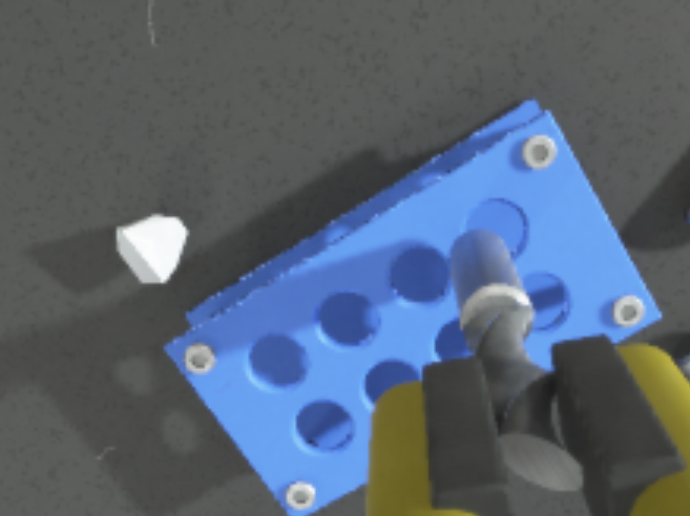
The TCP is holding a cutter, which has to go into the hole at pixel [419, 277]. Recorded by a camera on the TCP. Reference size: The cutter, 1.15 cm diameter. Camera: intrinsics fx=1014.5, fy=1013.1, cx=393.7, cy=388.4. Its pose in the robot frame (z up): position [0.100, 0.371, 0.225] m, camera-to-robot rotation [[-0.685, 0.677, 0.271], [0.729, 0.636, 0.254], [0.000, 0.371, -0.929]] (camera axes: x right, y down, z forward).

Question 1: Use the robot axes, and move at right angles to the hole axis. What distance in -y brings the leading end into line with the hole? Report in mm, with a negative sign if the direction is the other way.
4
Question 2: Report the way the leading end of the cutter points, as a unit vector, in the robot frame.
[0.00, 0.00, -1.00]
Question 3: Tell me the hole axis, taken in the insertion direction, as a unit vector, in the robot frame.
[0.00, 0.00, -1.00]
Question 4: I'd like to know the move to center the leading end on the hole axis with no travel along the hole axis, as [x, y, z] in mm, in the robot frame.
[12.1, -3.7, 0.0]
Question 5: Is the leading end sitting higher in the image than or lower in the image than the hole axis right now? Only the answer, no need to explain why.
higher
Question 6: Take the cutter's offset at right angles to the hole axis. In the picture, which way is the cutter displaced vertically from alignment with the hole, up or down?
Up
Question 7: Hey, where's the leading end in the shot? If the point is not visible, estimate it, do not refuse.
(477, 256)
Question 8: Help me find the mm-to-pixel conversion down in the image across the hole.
4.8
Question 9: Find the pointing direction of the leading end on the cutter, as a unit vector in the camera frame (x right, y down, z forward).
[0.00, -0.37, 0.93]
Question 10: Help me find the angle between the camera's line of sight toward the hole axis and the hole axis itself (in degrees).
16
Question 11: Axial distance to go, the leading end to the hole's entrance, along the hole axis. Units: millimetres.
7 mm
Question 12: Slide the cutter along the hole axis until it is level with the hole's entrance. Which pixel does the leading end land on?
(475, 247)
